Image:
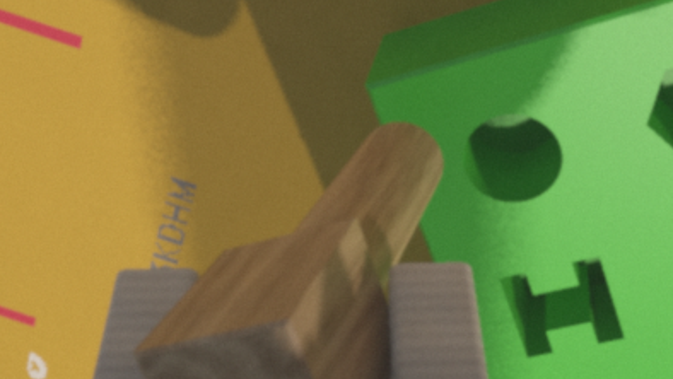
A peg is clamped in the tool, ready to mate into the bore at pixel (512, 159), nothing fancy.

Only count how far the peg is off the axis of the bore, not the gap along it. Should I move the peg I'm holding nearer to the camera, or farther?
I should move it farther.
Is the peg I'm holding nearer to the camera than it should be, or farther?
It's nearer than it should be.
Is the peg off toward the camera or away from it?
toward
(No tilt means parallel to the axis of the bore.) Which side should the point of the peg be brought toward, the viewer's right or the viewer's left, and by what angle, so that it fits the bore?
The viewer's left, 6°
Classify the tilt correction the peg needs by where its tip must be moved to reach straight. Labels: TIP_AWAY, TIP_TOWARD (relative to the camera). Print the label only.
TIP_TOWARD
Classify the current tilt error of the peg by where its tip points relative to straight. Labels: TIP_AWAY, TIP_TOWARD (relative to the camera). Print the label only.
TIP_AWAY
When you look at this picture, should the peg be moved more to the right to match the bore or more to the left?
right
